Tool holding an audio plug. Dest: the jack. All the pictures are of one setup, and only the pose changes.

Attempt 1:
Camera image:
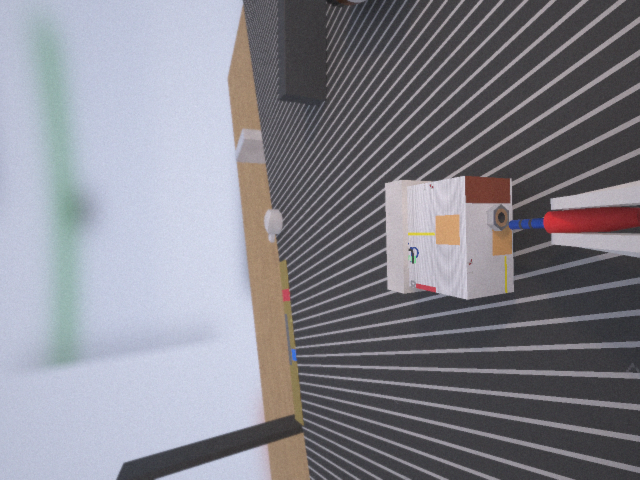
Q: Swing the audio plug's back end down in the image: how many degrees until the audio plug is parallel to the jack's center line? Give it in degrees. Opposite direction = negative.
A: 2

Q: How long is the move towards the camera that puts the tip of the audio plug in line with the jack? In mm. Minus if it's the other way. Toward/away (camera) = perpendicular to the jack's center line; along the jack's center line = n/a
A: 1.0

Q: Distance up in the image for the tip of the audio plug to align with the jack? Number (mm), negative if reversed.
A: 2.9
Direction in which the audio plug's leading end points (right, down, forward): [-0.37, 0.04, 0.93]
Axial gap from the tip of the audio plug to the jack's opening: 2.8 mm

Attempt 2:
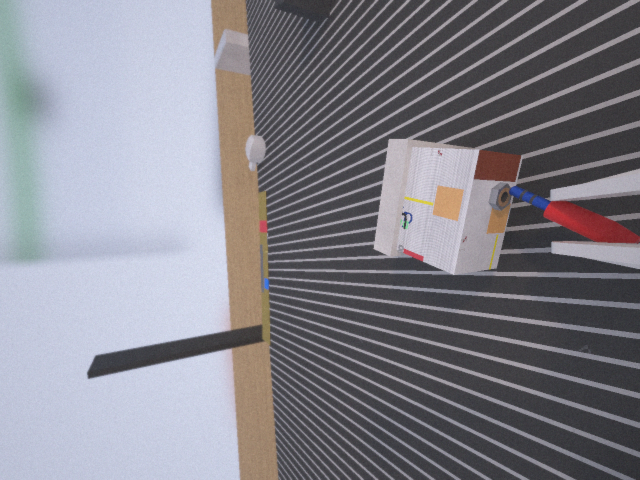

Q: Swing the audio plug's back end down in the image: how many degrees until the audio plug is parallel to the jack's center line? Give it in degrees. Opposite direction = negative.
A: -16

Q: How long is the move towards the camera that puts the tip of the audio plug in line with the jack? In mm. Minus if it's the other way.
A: 0.0

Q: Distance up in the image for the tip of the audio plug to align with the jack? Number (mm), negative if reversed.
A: -3.0
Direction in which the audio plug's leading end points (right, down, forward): [-0.50, -0.51, 0.70]
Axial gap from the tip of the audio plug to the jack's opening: 1.7 mm

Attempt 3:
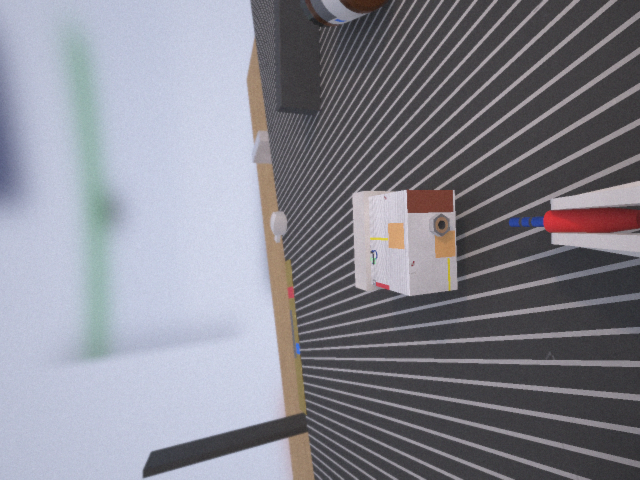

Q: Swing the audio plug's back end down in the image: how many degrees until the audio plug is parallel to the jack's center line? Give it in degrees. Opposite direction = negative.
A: 0

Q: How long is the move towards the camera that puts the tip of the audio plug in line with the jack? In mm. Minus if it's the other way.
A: 9.1

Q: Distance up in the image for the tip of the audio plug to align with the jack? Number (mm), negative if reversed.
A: -0.3
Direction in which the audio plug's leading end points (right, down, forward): [-0.36, 0.00, 0.93]
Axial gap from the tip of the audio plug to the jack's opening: 25.1 mm

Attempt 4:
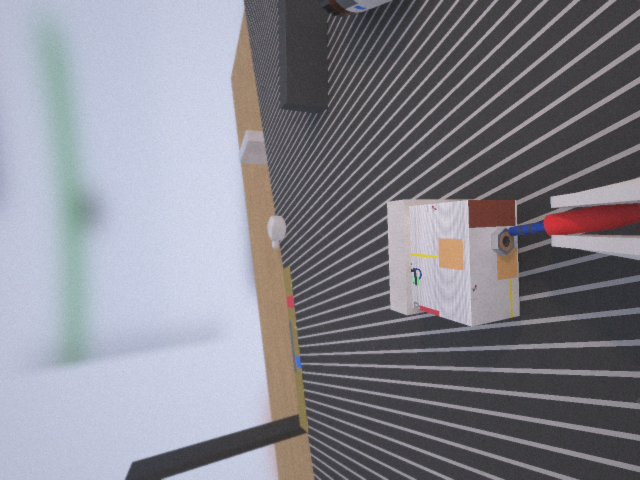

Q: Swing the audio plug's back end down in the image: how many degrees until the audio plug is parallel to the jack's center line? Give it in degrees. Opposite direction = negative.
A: 8

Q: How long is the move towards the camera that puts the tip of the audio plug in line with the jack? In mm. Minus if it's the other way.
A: 1.7

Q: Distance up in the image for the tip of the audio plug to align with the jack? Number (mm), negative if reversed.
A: -3.6
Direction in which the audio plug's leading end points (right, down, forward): [-0.40, 0.15, 0.91]
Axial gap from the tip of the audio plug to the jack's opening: 0.3 mm

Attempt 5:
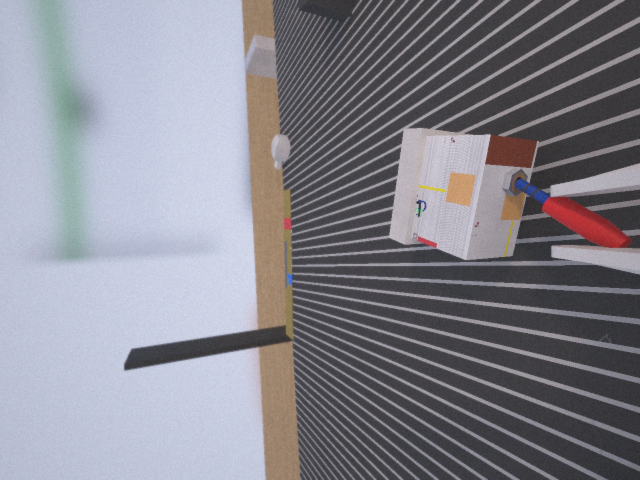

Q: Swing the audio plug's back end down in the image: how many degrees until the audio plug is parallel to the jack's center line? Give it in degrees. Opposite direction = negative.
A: -22

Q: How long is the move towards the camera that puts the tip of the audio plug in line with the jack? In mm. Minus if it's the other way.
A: -1.3

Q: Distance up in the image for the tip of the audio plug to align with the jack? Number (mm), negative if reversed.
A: -0.1
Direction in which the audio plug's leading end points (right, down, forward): [-0.33, -0.59, 0.74]
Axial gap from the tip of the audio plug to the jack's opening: 0.6 mm

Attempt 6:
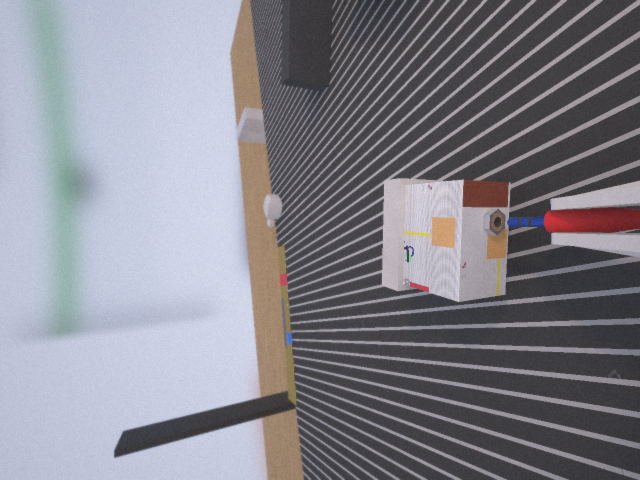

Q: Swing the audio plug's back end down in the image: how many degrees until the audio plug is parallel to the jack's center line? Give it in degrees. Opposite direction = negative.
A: 4

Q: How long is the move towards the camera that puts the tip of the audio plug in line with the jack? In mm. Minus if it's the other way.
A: 1.1
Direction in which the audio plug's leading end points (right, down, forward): [-0.42, 0.00, 0.91]
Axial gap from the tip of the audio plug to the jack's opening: 3.8 mm

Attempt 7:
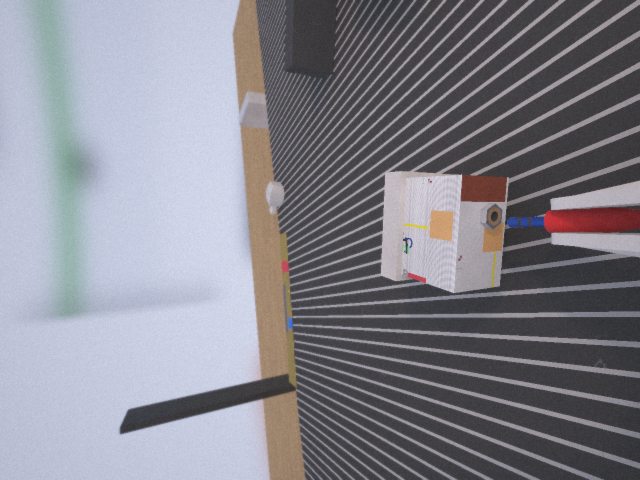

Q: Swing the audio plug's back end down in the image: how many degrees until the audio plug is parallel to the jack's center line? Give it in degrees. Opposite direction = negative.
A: 6

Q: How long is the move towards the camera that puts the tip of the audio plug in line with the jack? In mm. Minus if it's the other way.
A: -0.7

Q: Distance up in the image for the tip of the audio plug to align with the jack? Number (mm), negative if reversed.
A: 1.8
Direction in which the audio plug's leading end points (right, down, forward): [-0.42, 0.00, 0.91]
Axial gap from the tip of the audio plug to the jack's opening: 6.7 mm
